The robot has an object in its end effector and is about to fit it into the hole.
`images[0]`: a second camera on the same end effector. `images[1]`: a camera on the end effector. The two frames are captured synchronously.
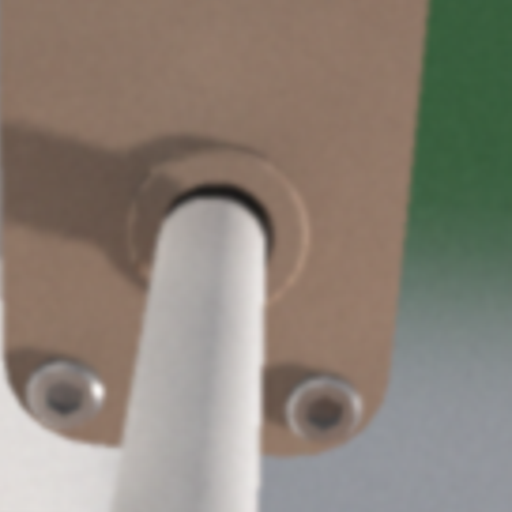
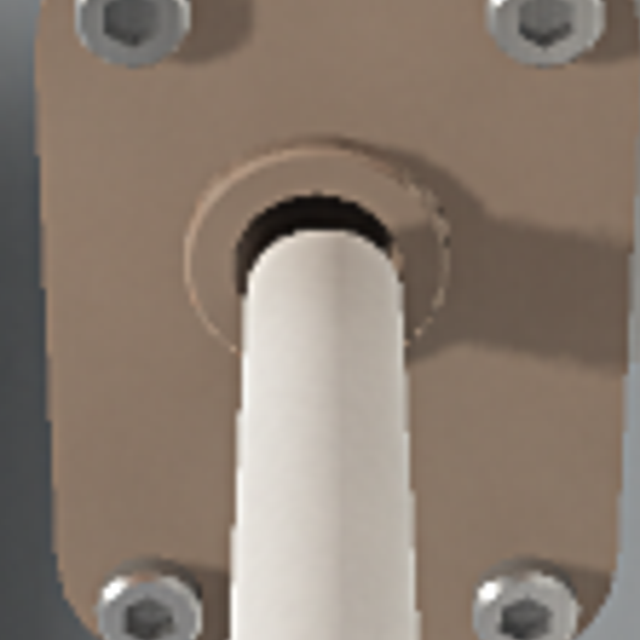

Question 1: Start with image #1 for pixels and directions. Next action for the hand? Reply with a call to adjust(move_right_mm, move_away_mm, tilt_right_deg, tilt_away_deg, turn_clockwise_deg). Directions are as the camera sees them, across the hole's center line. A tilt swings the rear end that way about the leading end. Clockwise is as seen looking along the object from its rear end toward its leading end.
adjust(0.4, 0.0, 0, 0, 0)
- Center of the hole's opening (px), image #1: (217, 236)
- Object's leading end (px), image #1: (211, 248)
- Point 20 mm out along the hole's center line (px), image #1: (207, 337)
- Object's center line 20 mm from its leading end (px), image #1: (200, 353)
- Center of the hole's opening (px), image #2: (316, 267)
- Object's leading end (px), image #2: (323, 296)
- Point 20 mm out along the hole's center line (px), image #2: (315, 494)
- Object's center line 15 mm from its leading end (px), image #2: (323, 466)
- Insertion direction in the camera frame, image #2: [0.00, -0.35, 0.94]
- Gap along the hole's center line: 2.8 mm
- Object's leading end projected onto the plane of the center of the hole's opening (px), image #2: (323, 267)
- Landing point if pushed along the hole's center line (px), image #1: (212, 235)
